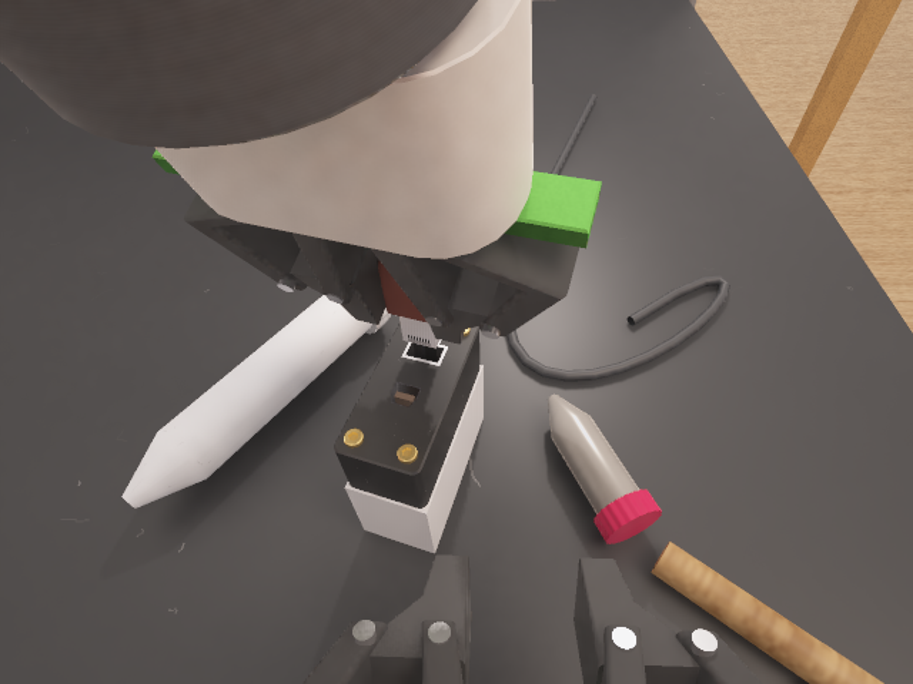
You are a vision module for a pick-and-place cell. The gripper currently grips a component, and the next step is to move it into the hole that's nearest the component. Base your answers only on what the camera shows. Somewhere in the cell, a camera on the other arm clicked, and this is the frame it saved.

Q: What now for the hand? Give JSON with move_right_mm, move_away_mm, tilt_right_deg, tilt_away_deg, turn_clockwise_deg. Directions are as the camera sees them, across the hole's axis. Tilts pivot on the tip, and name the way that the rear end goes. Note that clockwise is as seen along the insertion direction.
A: {"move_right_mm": 0.0, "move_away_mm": -0.1, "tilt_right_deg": 0, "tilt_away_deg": 0, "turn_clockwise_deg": 0}

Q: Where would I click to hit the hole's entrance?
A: (425, 351)

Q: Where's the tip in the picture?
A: (423, 337)

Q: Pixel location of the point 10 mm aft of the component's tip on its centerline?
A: (420, 317)

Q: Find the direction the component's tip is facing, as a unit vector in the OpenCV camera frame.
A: [0.04, 0.64, 0.77]

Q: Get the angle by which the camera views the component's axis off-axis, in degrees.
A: 41 deg

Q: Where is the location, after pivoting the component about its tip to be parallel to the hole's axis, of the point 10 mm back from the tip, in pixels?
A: (420, 317)

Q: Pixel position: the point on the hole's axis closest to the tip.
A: (423, 337)

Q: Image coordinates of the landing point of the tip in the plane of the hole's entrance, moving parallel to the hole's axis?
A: (425, 351)
